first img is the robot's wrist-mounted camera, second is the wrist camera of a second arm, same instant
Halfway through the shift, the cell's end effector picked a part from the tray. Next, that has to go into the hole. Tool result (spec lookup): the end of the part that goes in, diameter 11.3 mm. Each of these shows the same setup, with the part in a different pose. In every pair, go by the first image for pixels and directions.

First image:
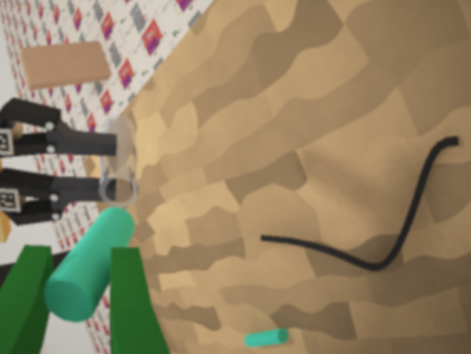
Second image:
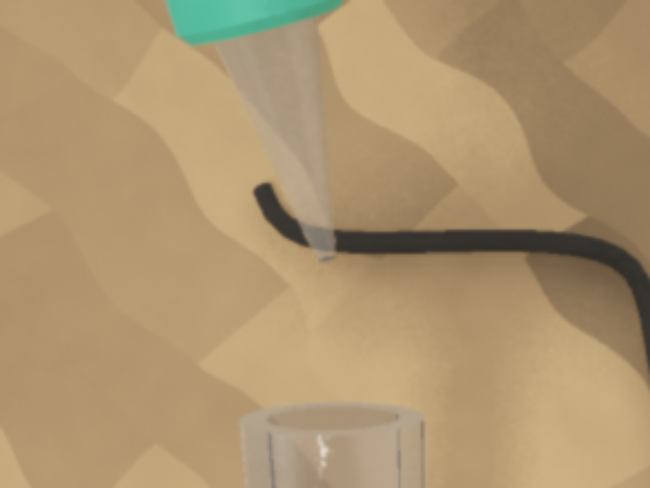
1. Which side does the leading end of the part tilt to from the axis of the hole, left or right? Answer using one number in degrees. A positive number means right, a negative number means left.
13

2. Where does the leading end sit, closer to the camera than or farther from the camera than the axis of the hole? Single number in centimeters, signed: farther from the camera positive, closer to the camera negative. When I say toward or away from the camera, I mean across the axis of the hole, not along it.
-0.01

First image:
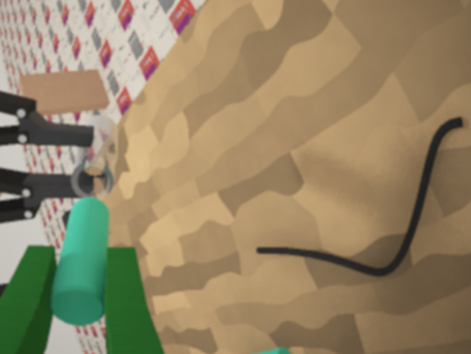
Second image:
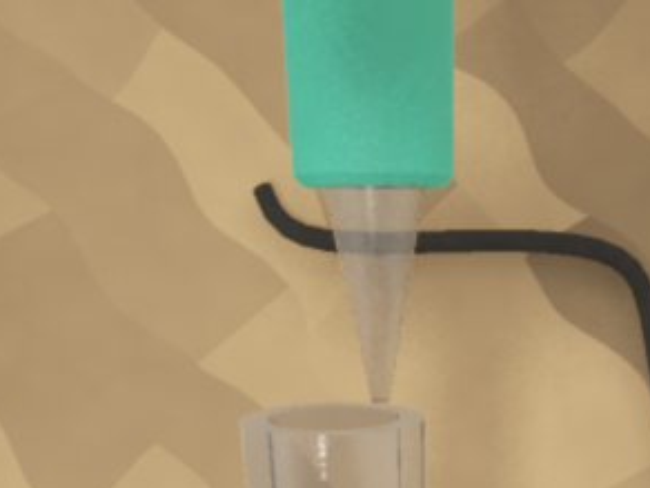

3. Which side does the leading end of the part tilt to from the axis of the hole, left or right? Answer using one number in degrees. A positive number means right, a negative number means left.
0

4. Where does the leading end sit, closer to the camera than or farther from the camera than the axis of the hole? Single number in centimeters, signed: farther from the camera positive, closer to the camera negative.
0.57

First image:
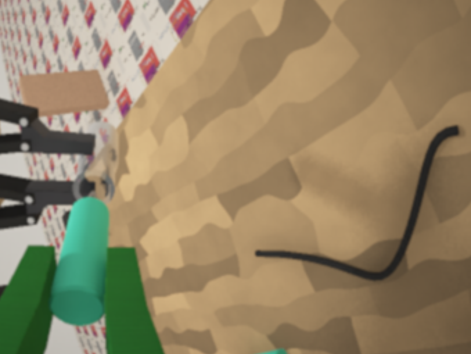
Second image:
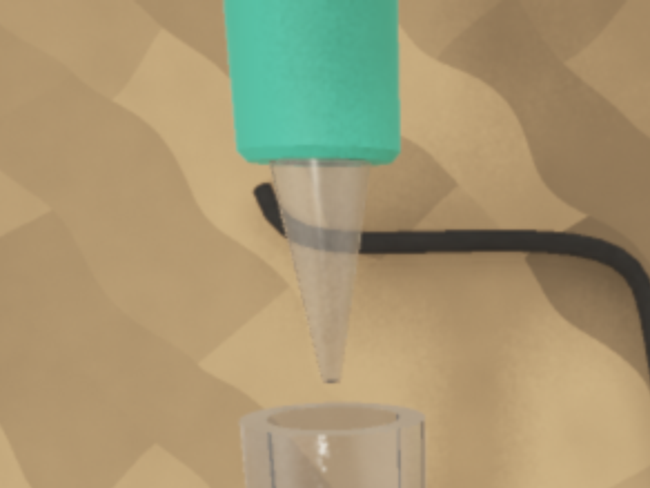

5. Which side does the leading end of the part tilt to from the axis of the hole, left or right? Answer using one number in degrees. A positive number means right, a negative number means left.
0

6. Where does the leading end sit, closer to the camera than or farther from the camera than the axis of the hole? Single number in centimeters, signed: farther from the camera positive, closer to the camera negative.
0.00

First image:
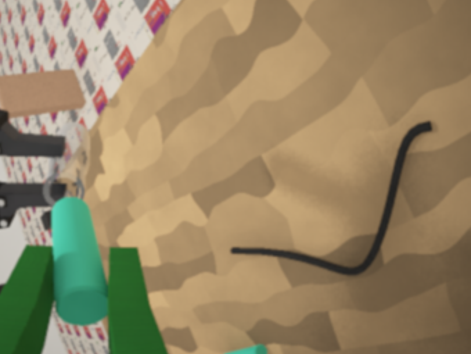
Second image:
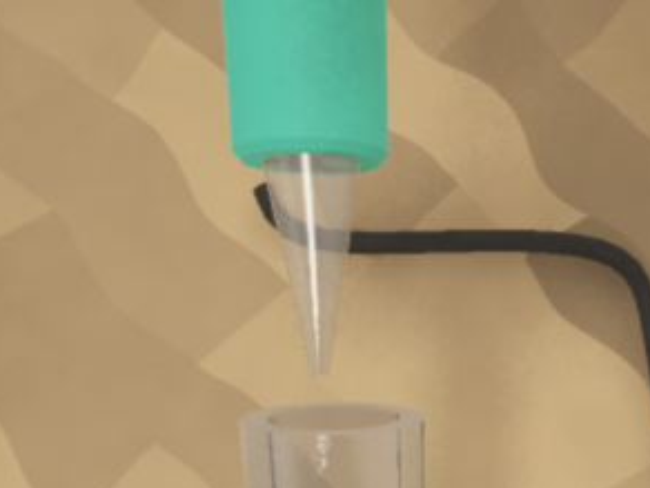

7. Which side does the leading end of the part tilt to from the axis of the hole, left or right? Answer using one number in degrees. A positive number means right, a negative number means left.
-6

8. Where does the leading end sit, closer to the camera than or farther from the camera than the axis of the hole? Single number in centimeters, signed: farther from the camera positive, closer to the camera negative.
-0.23

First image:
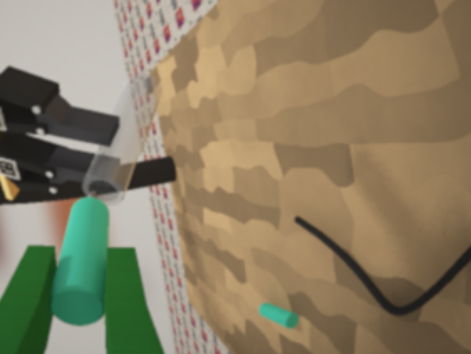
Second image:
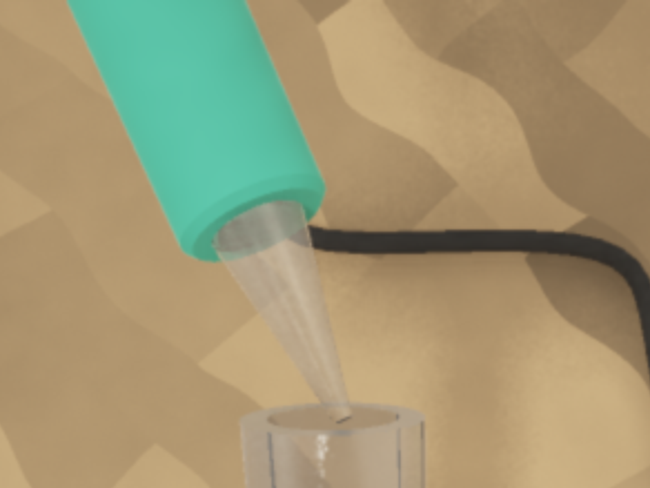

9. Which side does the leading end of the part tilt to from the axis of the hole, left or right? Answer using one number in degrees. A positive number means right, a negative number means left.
-7

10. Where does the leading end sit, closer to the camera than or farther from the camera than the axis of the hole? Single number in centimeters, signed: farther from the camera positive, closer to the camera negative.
0.34

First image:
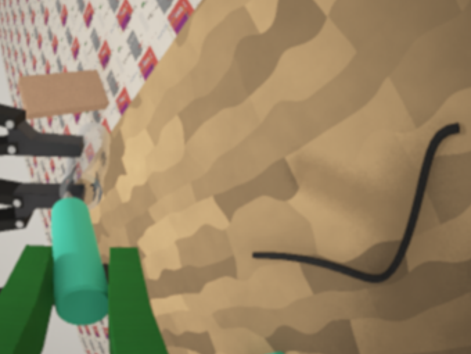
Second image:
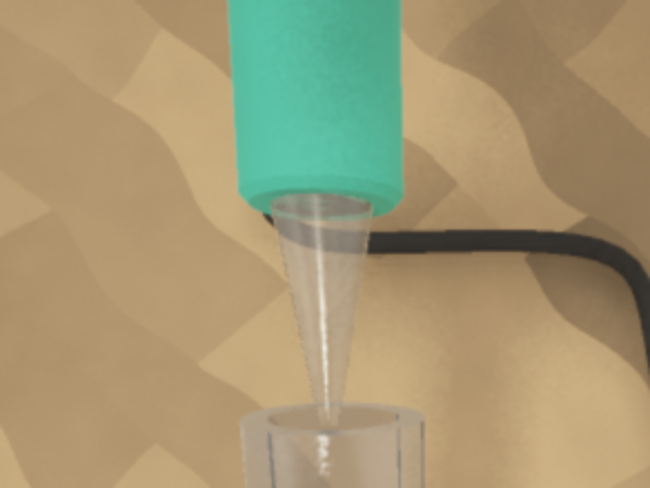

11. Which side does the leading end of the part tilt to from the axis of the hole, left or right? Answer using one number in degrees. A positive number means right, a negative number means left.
-10

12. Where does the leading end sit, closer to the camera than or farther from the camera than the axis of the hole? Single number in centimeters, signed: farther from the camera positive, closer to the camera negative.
0.22
